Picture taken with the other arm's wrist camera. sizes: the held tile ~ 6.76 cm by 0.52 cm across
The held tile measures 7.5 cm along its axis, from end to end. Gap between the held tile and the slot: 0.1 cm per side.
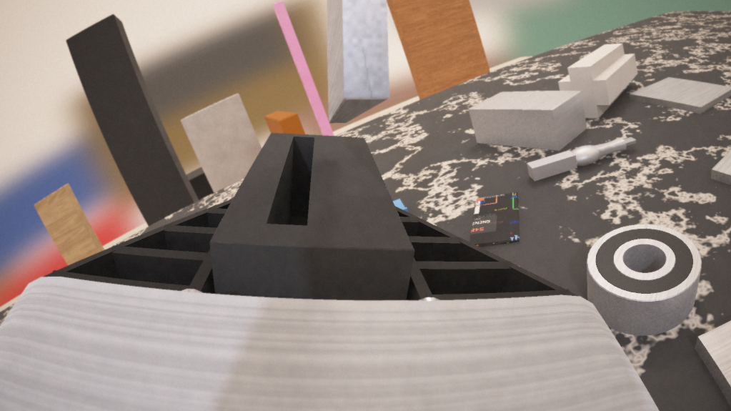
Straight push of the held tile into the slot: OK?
Not yet. Tilt the held tile's back end 5.3° right and 13.0° toward the camera, pivoting on its leading end. Shift the held tile 10.2 mm left and 19.1 mm away from the camera. Then guide it straight in.
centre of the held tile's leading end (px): (346, 116)
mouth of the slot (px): (298, 166)
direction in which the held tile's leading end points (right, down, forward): [0.02, 0.98, 0.17]
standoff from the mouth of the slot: 17.0 mm
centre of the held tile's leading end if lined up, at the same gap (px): (301, 100)
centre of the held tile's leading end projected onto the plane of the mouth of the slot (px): (340, 195)
